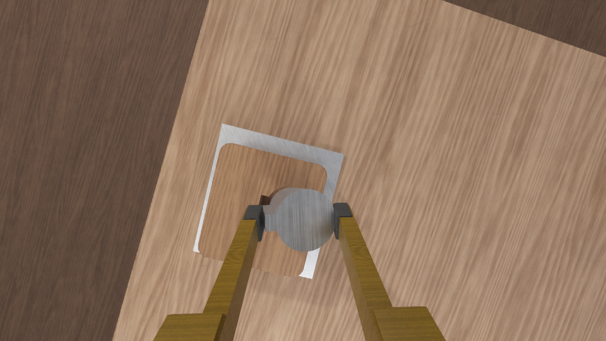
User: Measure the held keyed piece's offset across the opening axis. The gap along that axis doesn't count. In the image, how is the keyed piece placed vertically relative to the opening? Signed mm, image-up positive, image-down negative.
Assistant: +3.3 mm

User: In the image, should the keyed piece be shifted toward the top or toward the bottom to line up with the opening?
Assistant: Toward the bottom

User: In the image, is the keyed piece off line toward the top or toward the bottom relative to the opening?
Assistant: Toward the top

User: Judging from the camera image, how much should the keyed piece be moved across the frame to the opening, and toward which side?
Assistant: 3.6 mm toward the left

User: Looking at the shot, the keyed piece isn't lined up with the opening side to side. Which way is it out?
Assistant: Right

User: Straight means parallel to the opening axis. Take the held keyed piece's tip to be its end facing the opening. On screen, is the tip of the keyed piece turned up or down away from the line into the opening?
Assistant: down

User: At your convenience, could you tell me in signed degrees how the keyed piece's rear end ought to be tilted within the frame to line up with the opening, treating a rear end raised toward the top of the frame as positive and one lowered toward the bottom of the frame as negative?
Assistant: -6.4°

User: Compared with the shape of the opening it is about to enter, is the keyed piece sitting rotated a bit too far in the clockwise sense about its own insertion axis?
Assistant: No

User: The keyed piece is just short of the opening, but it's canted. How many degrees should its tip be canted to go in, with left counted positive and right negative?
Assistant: -12.0°

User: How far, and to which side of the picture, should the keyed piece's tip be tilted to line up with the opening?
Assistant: 12.0° to the right
